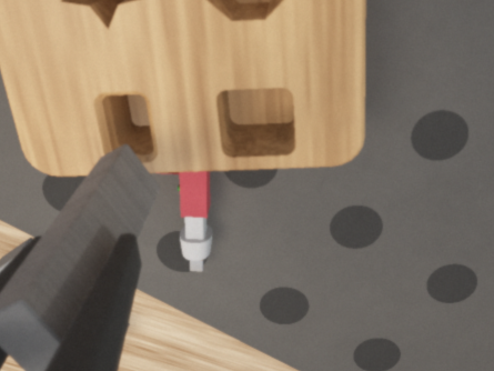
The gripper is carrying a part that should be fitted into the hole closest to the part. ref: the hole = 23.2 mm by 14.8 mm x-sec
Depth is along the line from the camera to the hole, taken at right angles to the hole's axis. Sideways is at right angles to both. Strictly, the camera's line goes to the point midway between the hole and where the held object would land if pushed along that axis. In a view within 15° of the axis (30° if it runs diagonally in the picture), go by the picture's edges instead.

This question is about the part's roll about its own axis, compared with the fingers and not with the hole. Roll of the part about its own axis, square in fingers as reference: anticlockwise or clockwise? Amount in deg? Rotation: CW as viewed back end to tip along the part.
27° anticlockwise
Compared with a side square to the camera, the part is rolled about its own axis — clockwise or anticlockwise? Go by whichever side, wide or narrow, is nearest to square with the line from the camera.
Clockwise
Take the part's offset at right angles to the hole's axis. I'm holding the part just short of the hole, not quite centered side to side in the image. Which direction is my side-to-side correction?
Leftward.
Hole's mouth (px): x=126, y=128
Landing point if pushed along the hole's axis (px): x=136, y=162
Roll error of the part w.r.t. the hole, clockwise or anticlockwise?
Anticlockwise
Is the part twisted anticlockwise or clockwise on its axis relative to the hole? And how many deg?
27° anticlockwise
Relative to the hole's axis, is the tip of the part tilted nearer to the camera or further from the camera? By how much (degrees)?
3° further
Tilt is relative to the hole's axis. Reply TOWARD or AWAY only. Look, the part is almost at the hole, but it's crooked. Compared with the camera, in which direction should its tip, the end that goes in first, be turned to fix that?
TOWARD
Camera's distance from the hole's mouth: 16.5 cm
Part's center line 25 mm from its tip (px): x=101, y=222
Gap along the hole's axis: 6 mm
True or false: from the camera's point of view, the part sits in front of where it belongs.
False
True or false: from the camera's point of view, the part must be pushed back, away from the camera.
False
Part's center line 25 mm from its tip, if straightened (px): x=100, y=225
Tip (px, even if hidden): x=130, y=173
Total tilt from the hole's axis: 3°
